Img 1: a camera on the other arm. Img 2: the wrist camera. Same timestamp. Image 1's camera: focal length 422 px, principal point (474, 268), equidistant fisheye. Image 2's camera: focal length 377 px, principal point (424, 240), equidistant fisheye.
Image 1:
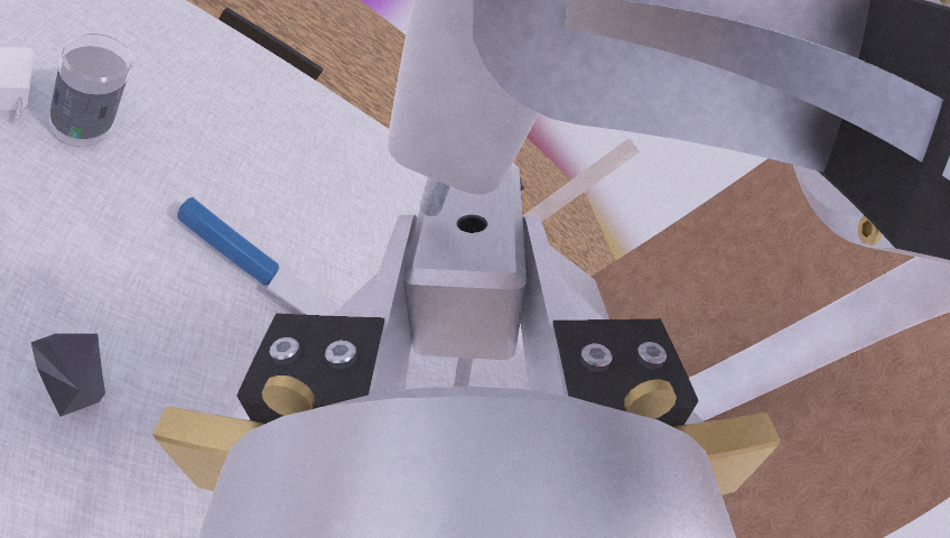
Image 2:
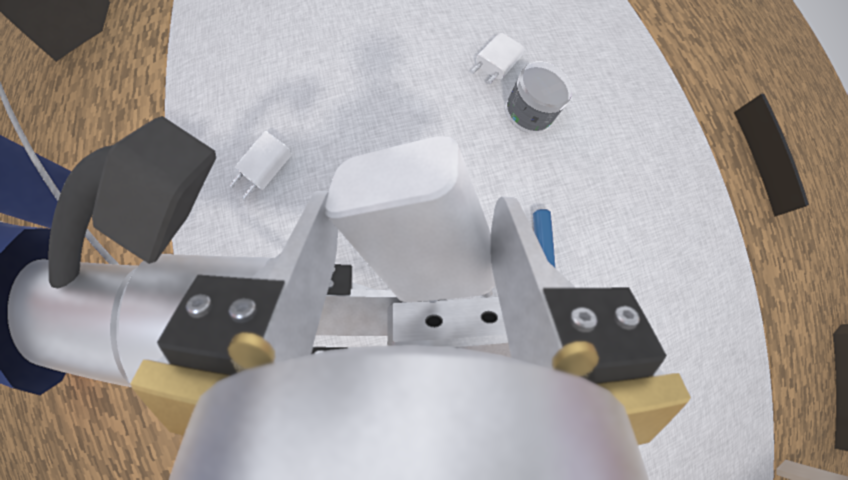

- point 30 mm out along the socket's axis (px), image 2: (466, 247)
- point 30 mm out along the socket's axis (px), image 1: (477, 60)
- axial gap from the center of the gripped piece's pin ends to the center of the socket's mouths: 5.5 mm
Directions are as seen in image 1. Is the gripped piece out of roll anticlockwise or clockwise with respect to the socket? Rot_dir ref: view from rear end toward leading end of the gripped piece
clockwise
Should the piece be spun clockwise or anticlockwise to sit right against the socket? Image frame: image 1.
anticlockwise
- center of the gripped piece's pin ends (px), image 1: (446, 174)
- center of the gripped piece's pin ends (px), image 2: (460, 295)
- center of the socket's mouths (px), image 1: (474, 197)
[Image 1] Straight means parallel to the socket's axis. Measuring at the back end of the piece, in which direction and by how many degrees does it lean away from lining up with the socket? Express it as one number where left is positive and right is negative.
-14°
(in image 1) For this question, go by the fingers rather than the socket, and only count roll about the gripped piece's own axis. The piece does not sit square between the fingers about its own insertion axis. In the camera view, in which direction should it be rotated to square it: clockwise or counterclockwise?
Counterclockwise
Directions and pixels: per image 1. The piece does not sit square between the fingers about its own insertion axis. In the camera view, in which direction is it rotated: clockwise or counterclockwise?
Clockwise
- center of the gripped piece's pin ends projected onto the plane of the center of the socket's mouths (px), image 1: (447, 197)
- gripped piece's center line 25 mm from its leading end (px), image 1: (479, 83)
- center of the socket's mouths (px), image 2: (461, 319)
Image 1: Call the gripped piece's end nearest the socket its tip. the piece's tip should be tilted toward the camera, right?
yes
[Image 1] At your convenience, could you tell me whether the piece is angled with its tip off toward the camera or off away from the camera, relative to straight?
Away
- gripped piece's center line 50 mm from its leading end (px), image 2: (403, 199)
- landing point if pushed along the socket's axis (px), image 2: (459, 306)
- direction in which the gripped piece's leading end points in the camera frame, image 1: [-0.26, 0.43, 0.87]
